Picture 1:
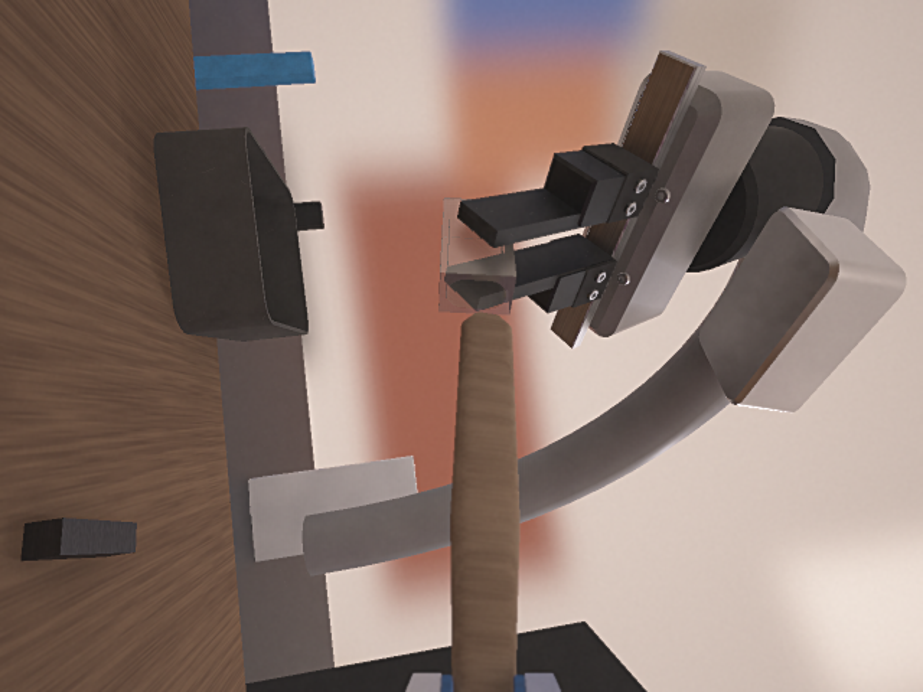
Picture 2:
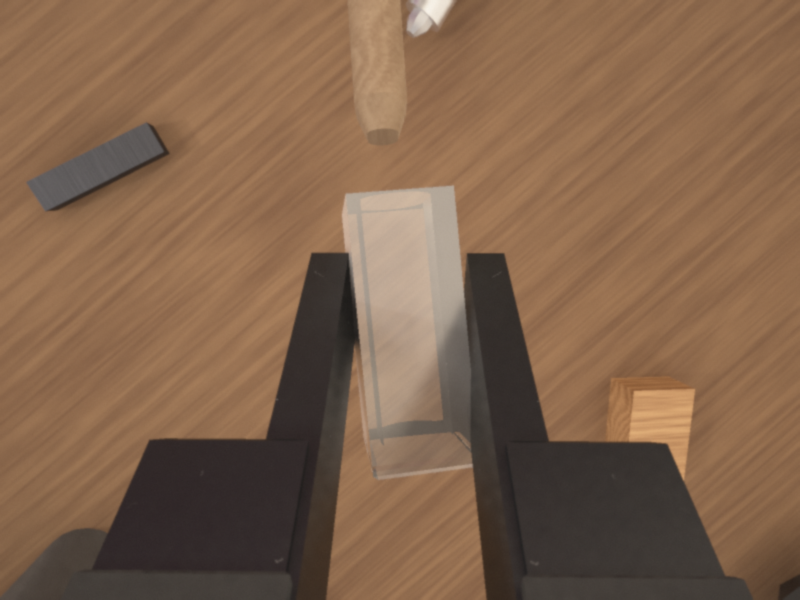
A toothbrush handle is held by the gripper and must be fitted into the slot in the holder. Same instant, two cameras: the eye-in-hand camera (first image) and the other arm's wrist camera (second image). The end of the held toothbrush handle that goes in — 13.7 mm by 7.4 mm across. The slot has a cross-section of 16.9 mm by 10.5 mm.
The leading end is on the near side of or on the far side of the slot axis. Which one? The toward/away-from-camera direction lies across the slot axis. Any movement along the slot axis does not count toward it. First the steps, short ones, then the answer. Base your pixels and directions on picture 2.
Picture 2: leading end at (382, 137), slot at (391, 201)
Picture 1: leading end at (486, 319), slot at (476, 294)
Let g be the gap along the axis, d the offset away from picture 2's camera, and s the offset to the right in picture 2
s ≈ -0.4 mm
In picture 2 it looks 9.3 mm out along the axis: 0.99 g - 0.14 d = 9.3
In picture 1 it looks 2.7 mm across the axis (right is positive): -0.98 d + 0.21 s = 2.7
Solving: g = 9.0 mm, d = -2.8 mm
=> Near side
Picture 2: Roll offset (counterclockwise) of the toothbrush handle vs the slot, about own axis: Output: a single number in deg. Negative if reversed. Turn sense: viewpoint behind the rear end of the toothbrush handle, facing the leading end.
-6
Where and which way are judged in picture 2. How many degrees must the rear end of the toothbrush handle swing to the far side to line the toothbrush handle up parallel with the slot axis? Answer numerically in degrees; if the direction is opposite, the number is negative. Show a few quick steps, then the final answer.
Leading end at (382, 137)
10 mm back along its center line: (378, 68)
If it were straight, that would be at (376, 67)
The difference has a component of 0.9 px to the far side
At about 2.61 px/mm, that's 0.9 / 2.61 = 0.3 mm
Its rear end leans asin(0.3 / 10) = 2° that way, so its leading end points to the near side
=> -2
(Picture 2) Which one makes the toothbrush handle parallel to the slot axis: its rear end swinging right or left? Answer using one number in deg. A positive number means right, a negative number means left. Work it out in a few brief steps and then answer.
Leading end at (382, 137)
10 mm back along its center line: (378, 68)
If it were straight, that would be at (376, 67)
The difference has a component of 1.9 px right
At about 6.93 px/mm, that's 1.9 / 6.93 = 0.3 mm
Its rear end leans asin(0.3 / 10) = 2° that way, so its leading end points left
=> -2
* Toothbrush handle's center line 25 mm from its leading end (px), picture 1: (486, 389)
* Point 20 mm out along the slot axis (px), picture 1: (477, 346)
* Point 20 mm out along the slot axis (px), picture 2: (379, 67)
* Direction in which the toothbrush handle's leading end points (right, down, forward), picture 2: [0.07, 1.00, -0.01]
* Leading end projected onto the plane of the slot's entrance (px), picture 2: (388, 199)
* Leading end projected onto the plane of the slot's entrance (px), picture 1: (485, 297)
